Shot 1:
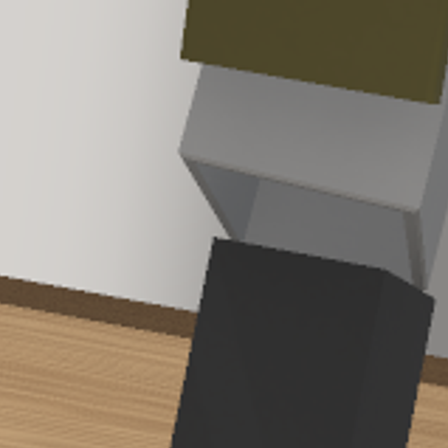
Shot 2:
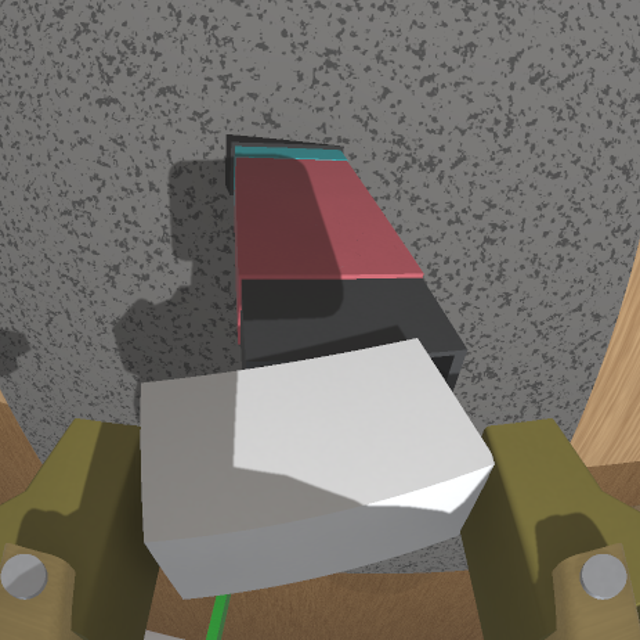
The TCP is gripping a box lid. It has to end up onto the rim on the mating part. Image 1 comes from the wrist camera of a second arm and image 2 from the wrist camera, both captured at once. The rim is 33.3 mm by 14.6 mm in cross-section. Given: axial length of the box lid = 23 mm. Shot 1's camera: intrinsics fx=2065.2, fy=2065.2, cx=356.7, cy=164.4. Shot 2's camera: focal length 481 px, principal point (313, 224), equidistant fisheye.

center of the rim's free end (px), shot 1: (333, 270)
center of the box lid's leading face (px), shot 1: (314, 230)
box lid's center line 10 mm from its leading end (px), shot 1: (343, 119)
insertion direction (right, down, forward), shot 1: [-0.20, 0.98, -0.10]
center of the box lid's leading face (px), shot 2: (286, 408)
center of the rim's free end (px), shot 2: (356, 393)
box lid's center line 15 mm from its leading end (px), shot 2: (313, 495)
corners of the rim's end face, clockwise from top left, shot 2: (245, 361), (467, 349), (444, 414), (245, 430)
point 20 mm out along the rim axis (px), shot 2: (391, 503)
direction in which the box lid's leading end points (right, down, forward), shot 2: [-0.25, -0.46, 0.85]
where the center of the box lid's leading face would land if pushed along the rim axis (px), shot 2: (284, 396)
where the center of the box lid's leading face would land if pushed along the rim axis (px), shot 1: (308, 258)

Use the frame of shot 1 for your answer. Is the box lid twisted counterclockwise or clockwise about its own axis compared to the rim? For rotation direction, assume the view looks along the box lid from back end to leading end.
counterclockwise

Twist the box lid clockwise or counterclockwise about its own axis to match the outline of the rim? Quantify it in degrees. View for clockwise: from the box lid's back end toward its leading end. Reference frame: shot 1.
clockwise, 5°

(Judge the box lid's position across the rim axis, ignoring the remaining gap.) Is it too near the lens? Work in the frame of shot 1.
Yes

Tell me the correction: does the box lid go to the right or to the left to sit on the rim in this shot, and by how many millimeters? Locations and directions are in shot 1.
To the right, 2.3 millimeters

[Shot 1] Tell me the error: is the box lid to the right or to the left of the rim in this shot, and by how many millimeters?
To the left, 2.3 millimeters

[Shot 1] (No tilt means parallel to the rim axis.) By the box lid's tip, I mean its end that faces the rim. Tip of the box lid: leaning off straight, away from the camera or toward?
Toward

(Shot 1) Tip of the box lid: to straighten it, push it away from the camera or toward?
Away

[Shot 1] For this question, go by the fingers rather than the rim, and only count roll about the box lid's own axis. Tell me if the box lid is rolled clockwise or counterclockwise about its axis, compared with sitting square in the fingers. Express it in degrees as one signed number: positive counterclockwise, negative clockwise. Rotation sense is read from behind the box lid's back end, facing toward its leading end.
0
